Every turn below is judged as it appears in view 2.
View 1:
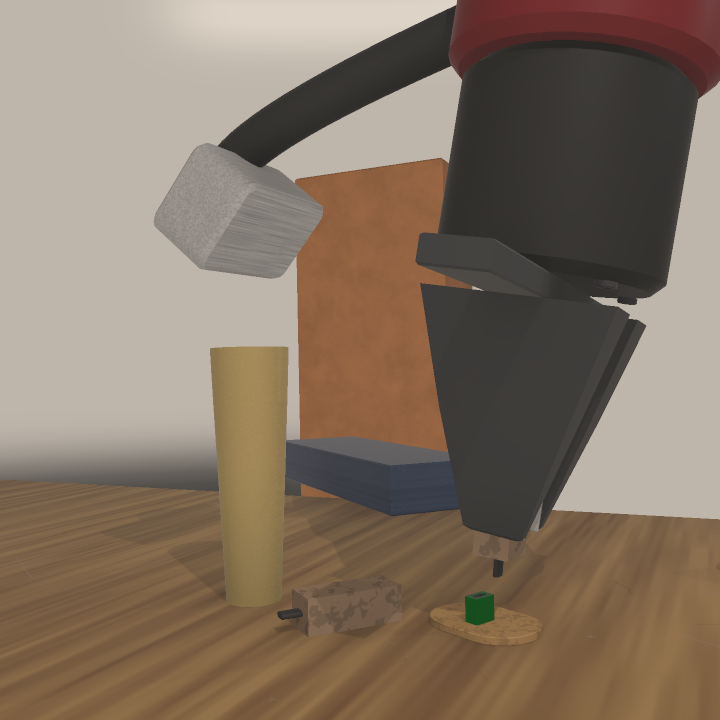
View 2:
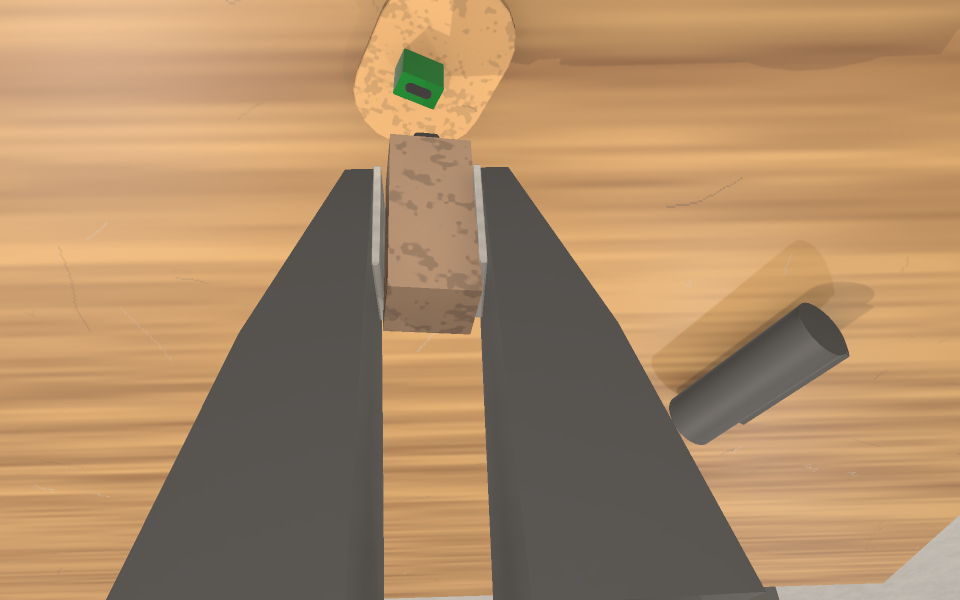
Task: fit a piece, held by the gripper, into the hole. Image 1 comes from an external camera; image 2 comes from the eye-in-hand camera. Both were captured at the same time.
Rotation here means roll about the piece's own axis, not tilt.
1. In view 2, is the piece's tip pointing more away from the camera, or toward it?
Away

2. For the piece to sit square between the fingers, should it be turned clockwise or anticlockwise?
Anticlockwise

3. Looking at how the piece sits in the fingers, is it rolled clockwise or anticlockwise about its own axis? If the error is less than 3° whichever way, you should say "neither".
Clockwise
